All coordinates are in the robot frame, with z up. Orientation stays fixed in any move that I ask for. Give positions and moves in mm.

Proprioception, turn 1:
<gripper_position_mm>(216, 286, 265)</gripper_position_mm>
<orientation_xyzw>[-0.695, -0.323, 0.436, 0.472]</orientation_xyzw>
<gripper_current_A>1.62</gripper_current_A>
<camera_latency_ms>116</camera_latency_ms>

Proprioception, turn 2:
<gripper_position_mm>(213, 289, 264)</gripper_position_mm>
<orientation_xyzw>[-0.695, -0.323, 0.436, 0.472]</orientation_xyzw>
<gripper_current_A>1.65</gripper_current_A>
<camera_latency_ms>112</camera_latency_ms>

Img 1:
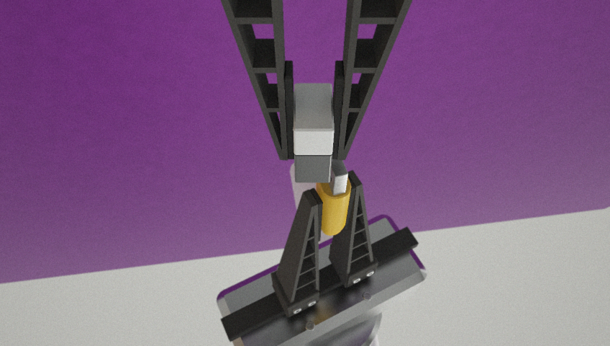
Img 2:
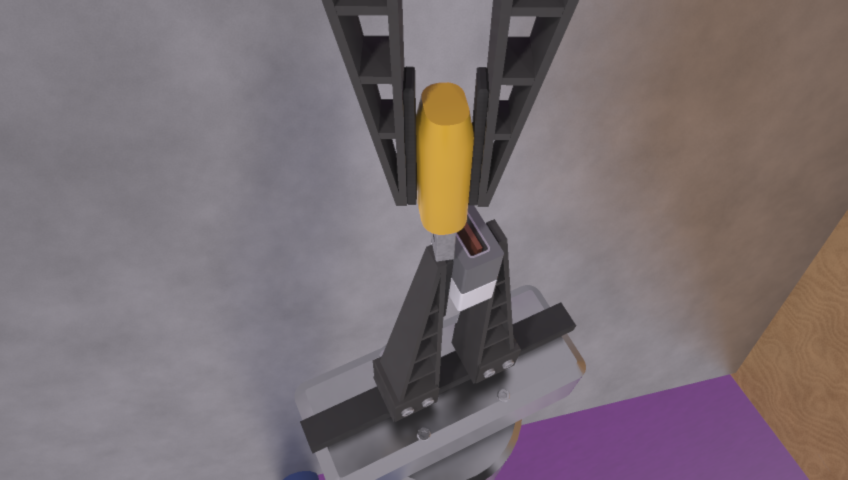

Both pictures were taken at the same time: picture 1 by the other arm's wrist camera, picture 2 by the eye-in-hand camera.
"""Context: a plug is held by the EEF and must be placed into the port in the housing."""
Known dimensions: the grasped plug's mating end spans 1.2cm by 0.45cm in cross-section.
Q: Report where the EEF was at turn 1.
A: (216, 286, 265)
